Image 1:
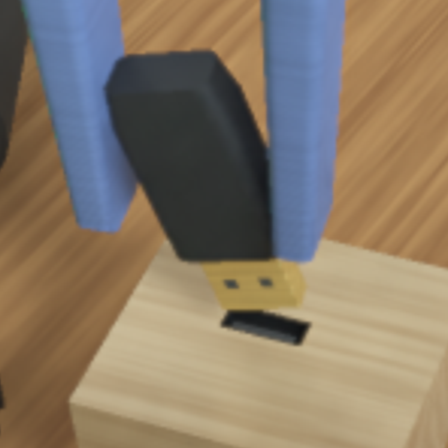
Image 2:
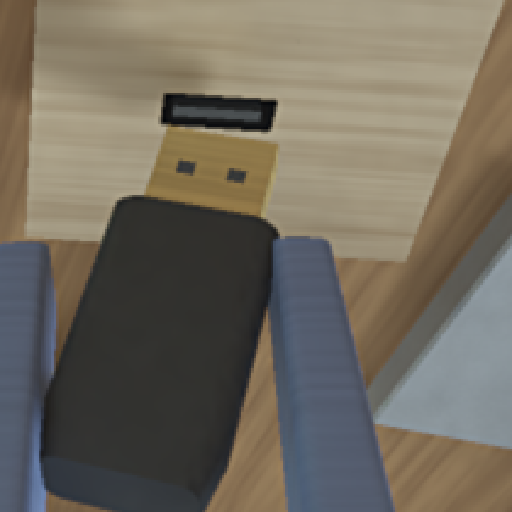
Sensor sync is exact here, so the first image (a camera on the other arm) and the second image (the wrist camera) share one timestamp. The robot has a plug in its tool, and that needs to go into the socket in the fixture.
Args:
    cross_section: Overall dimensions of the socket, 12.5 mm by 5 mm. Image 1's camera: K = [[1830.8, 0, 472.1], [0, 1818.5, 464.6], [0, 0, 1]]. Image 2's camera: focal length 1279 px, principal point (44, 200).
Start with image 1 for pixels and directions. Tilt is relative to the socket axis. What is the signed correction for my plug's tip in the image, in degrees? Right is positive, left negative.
-15°
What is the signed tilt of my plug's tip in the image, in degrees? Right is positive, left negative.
15°
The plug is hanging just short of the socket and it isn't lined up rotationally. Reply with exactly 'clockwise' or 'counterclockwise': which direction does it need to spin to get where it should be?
clockwise
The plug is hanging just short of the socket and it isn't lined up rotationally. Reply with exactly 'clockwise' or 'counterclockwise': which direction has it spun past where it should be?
counterclockwise
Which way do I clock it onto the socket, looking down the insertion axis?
Clockwise
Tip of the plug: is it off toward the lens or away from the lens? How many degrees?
Toward the lens, 2°
